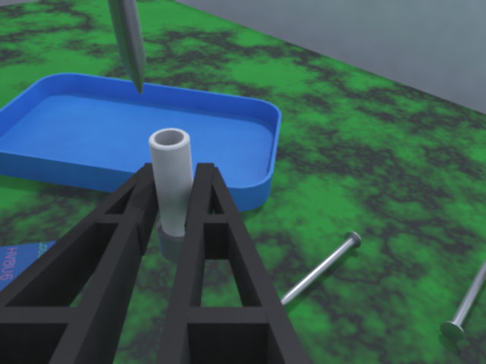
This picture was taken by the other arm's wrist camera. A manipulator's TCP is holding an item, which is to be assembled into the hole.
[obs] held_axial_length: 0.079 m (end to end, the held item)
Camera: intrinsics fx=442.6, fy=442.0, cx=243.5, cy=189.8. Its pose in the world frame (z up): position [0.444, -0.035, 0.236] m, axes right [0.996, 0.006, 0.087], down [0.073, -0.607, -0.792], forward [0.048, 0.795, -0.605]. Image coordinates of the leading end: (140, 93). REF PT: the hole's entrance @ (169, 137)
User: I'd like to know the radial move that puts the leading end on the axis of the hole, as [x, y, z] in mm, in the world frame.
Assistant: [5.3, -0.7, 0.5]

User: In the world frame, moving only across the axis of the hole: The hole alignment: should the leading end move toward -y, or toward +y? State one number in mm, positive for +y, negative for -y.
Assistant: -1

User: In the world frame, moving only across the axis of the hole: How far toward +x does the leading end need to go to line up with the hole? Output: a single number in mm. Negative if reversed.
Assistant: 5

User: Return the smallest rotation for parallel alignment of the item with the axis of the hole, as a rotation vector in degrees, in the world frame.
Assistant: [0, 3, 0]

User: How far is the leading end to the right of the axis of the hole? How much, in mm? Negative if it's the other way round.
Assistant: -5

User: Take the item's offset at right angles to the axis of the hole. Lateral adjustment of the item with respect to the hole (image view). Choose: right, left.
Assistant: Right

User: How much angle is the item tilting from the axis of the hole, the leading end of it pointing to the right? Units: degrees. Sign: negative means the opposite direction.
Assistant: 3

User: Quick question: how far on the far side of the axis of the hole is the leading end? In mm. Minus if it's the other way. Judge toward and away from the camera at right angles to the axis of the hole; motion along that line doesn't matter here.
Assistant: 2

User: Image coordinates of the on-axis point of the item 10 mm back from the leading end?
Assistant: (131, 50)

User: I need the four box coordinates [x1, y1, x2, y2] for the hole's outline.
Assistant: [153, 130, 183, 145]

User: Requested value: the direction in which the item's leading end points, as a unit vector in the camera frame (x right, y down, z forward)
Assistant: [0.05, 0.78, 0.62]

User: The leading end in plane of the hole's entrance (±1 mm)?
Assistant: no

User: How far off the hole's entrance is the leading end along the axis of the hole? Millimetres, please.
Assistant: 11 mm

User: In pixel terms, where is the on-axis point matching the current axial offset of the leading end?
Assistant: (163, 94)

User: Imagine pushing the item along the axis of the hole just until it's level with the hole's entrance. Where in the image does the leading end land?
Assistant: (147, 136)
